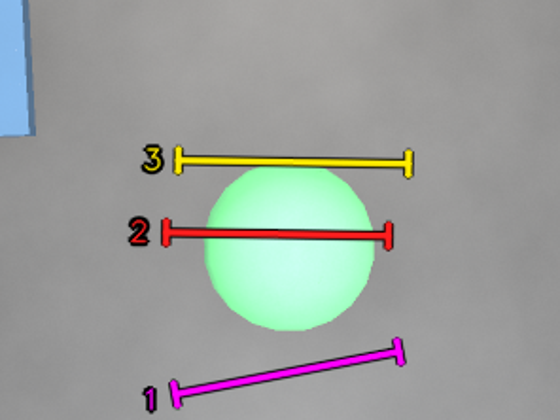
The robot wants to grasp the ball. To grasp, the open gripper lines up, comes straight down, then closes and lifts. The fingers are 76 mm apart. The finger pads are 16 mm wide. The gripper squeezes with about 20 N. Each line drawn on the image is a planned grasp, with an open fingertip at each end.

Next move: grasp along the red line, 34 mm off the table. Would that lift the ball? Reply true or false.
true
